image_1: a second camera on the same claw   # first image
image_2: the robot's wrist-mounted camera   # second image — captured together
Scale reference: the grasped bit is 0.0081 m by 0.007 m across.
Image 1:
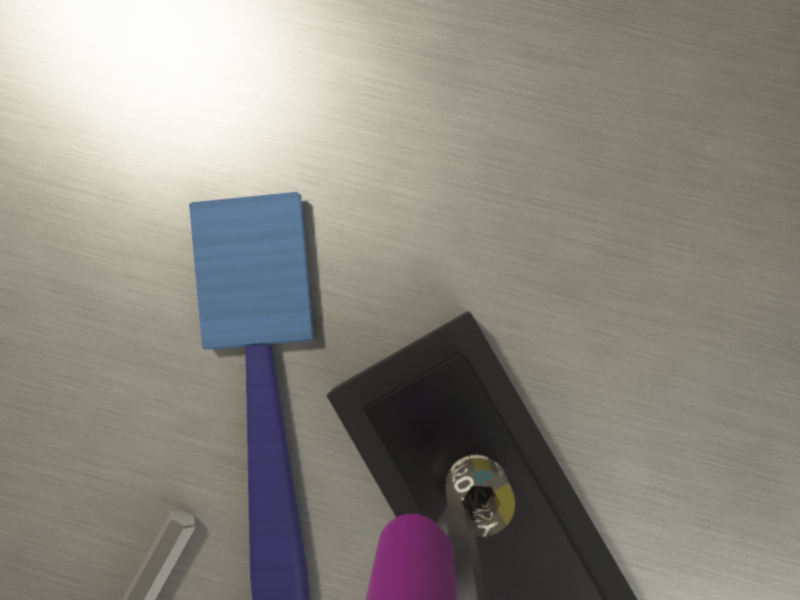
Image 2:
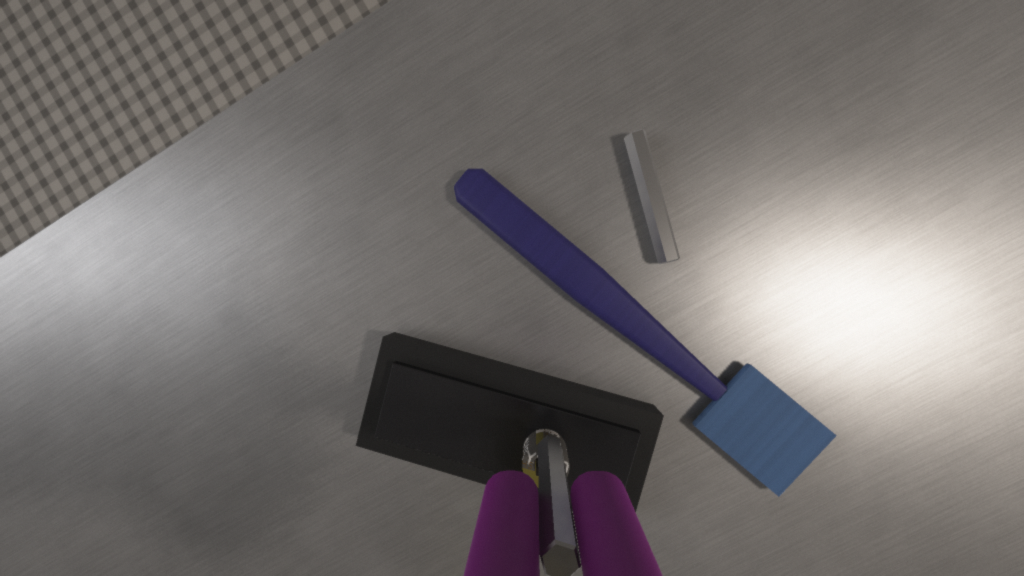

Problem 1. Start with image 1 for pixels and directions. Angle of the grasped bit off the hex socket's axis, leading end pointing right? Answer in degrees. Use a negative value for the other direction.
1
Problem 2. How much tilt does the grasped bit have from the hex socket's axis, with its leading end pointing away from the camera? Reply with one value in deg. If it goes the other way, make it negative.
0
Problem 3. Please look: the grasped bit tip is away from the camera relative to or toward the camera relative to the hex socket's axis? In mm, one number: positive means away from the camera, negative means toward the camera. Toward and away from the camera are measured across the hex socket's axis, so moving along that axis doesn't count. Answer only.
3
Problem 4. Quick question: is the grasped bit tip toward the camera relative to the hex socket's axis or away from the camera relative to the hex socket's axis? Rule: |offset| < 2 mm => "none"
away
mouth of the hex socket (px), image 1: (481, 503)
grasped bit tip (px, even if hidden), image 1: (455, 522)
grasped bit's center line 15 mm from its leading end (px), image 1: (458, 556)
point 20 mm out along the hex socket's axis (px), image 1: (491, 546)
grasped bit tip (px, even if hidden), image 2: (550, 446)
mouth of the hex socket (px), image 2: (545, 466)
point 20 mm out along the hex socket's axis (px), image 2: (547, 504)
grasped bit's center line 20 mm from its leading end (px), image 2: (553, 480)
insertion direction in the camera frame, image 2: [0.07, -0.03, 1.00]
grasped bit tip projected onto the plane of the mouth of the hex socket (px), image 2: (550, 445)
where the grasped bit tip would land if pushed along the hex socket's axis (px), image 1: (454, 520)
